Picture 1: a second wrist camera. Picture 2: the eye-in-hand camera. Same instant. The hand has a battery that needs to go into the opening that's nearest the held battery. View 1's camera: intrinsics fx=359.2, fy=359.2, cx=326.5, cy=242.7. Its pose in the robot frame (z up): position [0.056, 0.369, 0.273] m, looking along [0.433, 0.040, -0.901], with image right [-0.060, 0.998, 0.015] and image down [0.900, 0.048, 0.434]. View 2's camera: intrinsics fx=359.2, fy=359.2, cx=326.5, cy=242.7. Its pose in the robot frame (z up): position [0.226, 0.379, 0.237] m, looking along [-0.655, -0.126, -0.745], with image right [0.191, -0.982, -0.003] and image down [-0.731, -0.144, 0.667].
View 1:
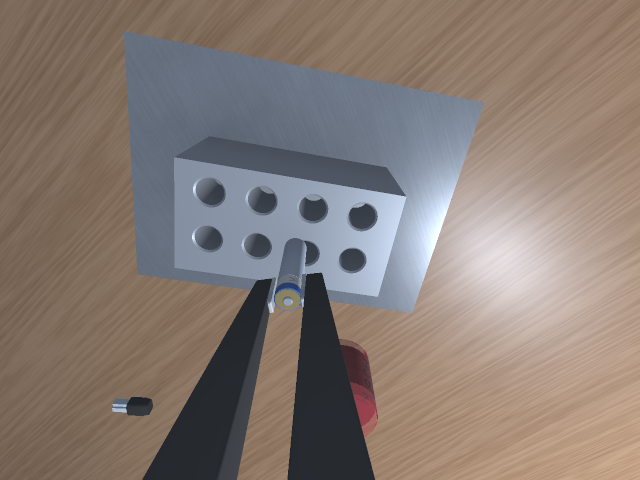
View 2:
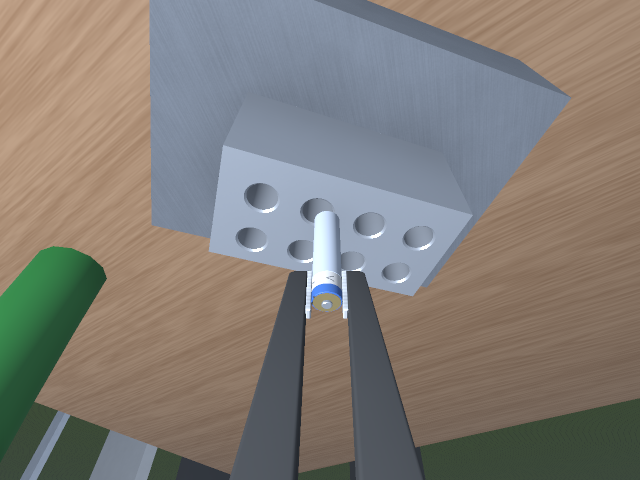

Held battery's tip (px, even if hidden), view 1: (295, 247)
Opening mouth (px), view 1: (304, 253)
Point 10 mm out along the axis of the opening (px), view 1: (304, 263)
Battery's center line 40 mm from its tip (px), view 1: (288, 294)
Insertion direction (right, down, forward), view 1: [-0.02, -0.43, 0.90]
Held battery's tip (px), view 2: (326, 220)
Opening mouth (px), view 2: (317, 212)
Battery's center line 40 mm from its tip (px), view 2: (326, 293)
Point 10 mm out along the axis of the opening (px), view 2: (317, 227)
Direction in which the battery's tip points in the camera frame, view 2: [0.00, -0.67, 0.74]
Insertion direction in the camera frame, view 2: [0.00, -0.67, 0.74]
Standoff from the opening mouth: 0.2 mm
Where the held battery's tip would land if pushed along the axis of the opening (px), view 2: (326, 220)
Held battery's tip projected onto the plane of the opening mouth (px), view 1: (295, 247)
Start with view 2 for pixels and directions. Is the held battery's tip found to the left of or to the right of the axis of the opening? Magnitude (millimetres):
Right, 4.0 mm
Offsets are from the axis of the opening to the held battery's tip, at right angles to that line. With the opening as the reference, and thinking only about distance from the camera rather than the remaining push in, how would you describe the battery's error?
Further from the camera than the target
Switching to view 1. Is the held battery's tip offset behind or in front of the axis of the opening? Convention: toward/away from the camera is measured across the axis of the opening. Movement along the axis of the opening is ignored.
In front
